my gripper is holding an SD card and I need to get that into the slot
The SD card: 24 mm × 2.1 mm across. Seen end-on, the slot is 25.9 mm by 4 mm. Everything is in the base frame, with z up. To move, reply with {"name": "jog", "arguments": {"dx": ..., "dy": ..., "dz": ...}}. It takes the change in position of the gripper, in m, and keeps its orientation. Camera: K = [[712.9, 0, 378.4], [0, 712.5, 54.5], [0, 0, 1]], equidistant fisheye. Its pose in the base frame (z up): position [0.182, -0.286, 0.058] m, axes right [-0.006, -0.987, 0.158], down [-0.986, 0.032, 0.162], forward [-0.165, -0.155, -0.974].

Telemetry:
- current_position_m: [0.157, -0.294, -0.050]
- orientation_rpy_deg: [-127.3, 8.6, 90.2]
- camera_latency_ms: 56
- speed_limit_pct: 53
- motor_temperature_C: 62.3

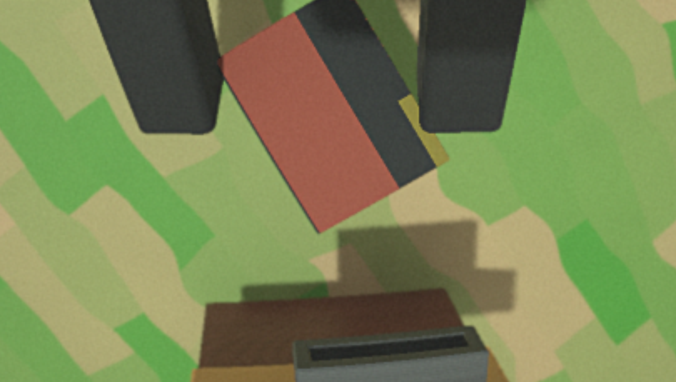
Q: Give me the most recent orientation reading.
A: [-127.3, 8.6, 90.2]

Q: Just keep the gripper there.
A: {"name": "jog", "arguments": {"dx": 0.000, "dy": 0.000, "dz": 0.000}}

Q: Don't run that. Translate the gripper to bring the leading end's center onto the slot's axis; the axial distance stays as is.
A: {"name": "jog", "arguments": {"dx": 0.000, "dy": 0.000, "dz": 0.005}}
